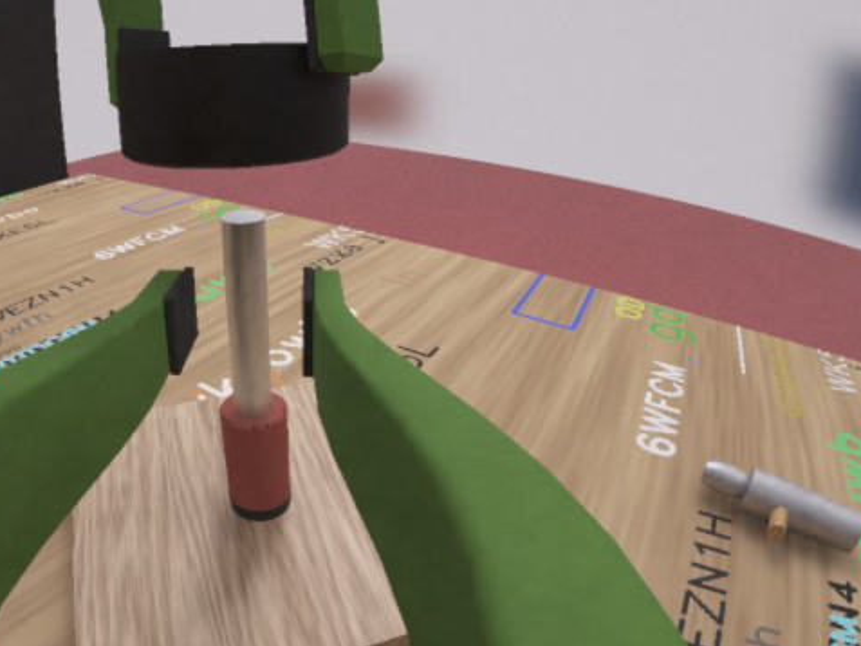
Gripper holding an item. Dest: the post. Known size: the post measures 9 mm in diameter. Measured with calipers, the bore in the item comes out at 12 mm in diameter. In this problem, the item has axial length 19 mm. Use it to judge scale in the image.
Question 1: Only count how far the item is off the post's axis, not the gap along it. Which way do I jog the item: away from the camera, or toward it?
away
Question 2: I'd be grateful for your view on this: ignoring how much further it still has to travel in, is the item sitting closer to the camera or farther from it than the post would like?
closer
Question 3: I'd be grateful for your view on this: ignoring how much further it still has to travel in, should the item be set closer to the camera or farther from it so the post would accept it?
farther
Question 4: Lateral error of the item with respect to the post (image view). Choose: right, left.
Left
